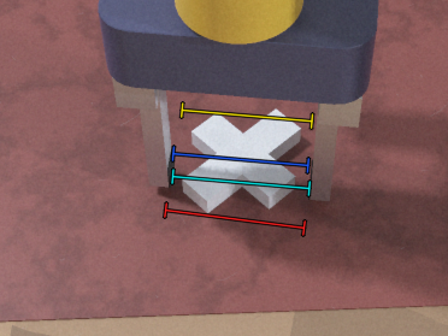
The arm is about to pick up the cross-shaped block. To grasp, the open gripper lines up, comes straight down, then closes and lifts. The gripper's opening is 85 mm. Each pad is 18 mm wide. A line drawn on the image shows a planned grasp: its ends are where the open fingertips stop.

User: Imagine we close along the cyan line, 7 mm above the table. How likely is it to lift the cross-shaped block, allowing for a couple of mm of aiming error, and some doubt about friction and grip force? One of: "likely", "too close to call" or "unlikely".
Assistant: likely
